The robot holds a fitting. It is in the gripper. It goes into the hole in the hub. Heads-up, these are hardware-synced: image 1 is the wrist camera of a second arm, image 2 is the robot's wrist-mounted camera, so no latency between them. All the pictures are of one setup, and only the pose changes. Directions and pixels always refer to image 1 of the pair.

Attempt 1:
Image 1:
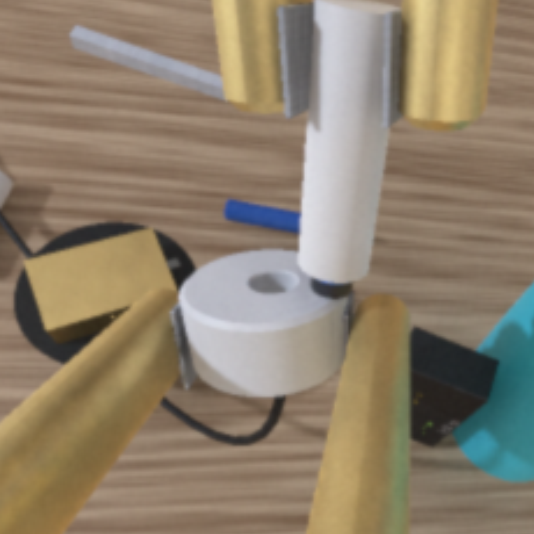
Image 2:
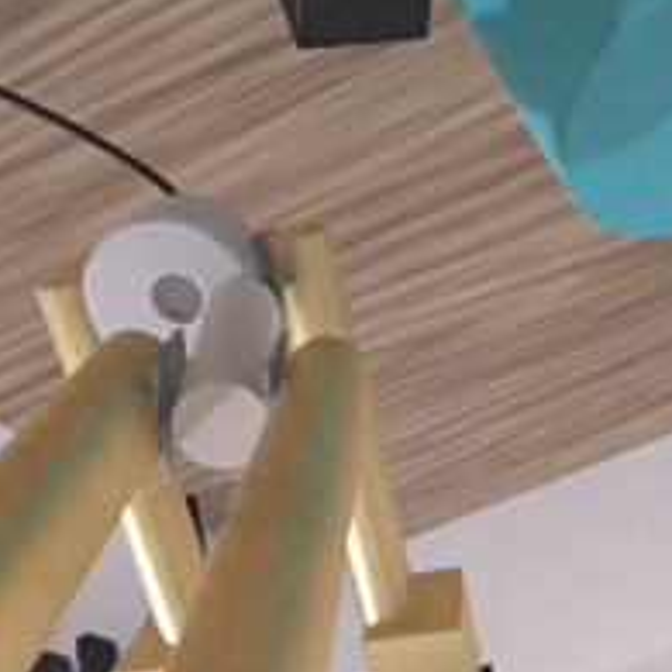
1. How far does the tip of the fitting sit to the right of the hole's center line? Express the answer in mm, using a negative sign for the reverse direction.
11.7
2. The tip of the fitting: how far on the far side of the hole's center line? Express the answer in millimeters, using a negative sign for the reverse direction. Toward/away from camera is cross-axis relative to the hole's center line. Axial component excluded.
-5.5
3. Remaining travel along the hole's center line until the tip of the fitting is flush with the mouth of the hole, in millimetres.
0.7 mm

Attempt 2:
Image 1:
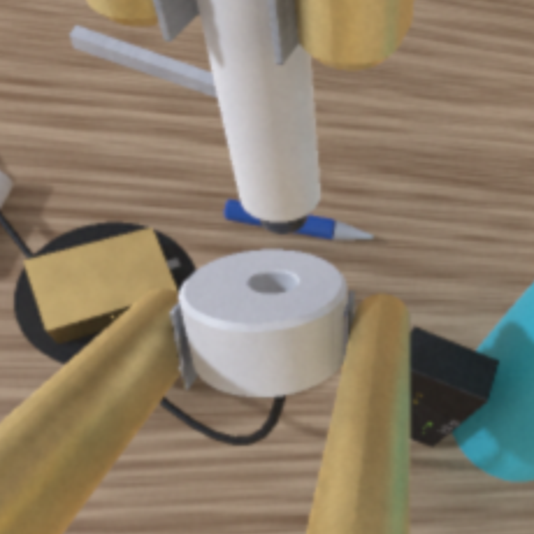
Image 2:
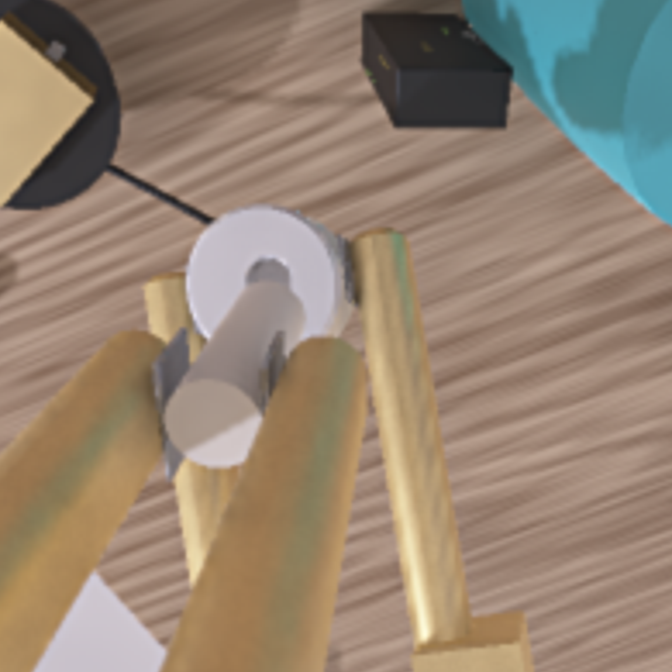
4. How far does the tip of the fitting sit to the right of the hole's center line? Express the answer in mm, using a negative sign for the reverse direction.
3.2
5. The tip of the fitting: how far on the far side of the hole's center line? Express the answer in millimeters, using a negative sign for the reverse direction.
-7.5
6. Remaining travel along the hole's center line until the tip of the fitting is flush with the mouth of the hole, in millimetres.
16.6 mm

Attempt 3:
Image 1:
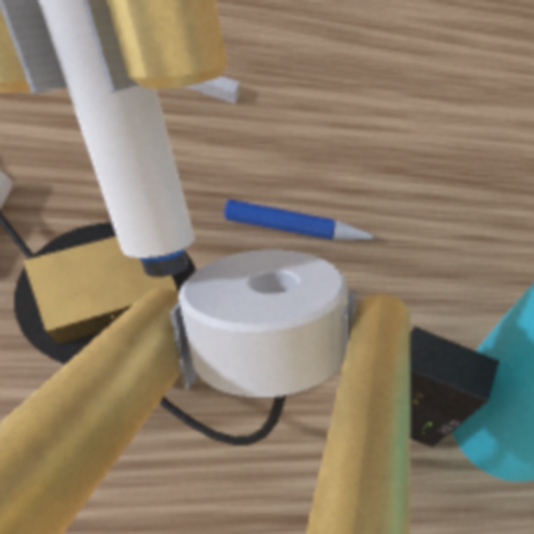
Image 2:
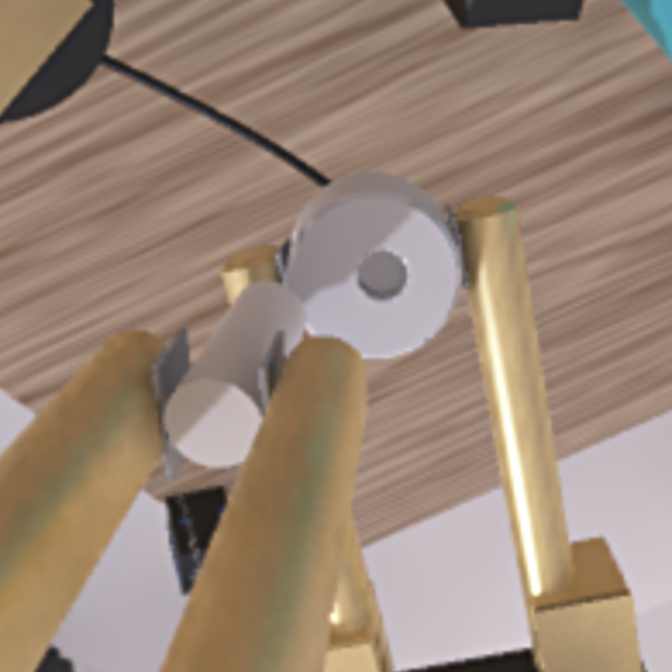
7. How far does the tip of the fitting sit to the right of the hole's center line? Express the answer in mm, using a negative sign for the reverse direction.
-20.7
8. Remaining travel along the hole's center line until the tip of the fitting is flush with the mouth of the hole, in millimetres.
2.3 mm

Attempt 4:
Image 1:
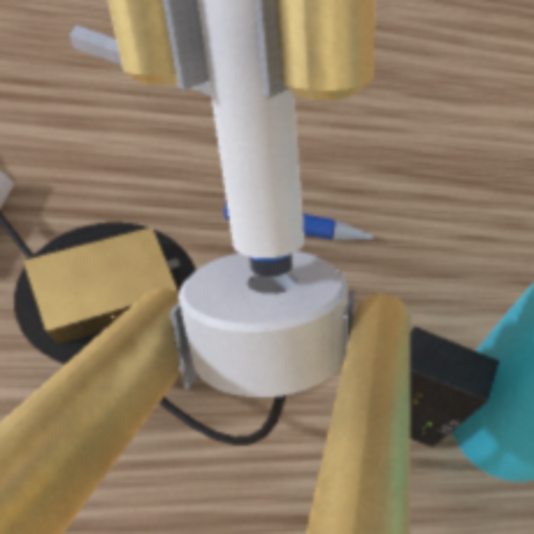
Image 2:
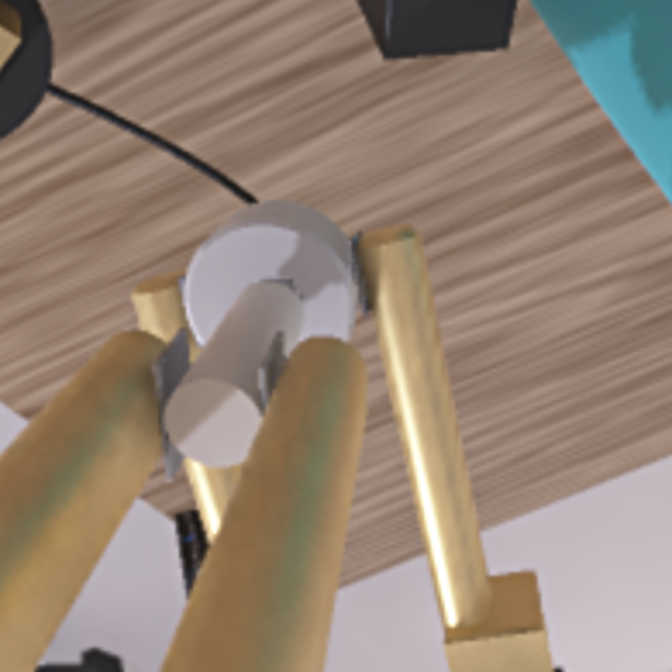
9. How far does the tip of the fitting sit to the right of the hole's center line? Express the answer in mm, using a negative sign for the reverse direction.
0.0
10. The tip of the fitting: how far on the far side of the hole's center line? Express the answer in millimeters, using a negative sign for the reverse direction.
0.0
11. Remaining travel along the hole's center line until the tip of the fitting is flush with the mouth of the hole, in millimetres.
3.2 mm
